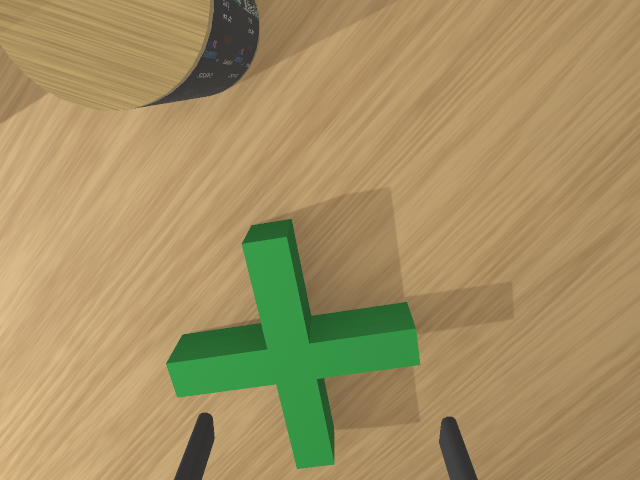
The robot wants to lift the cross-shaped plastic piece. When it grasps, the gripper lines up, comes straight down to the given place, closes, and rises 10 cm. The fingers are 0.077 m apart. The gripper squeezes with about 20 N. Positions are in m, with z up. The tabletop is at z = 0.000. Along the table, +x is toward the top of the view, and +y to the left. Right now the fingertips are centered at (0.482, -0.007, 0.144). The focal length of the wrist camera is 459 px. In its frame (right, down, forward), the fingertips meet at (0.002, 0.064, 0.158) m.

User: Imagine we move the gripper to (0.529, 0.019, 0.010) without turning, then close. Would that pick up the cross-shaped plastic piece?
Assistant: No.

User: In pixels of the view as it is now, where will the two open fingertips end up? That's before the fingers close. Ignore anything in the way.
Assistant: (218, 196) and (349, 197)

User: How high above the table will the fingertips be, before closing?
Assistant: 0.010 m
